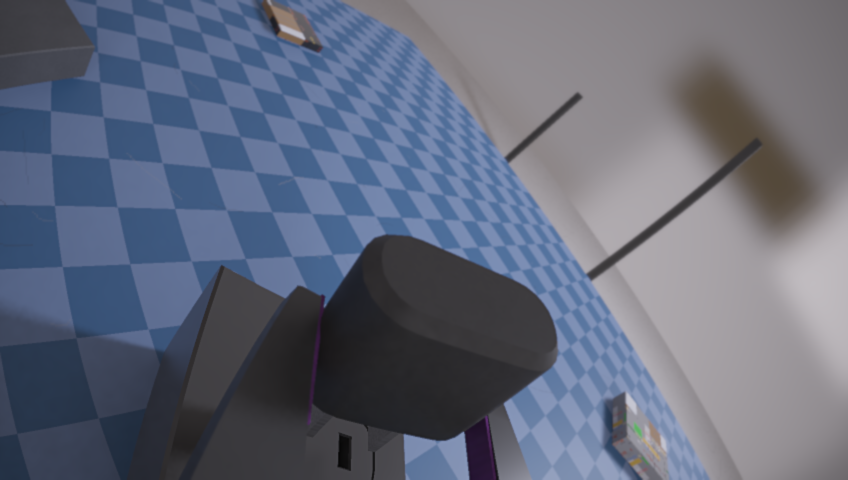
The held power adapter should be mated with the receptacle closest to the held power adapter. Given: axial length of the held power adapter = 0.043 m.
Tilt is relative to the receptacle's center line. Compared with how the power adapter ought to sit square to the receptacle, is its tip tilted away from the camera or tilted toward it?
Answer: Away from the camera

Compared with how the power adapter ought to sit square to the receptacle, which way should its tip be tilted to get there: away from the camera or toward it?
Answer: Toward it

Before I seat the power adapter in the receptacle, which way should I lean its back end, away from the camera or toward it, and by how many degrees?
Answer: Away from the camera, by 8 degrees.

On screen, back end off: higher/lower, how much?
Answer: Higher, 7°

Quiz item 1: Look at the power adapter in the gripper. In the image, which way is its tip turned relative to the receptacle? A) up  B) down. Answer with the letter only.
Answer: B
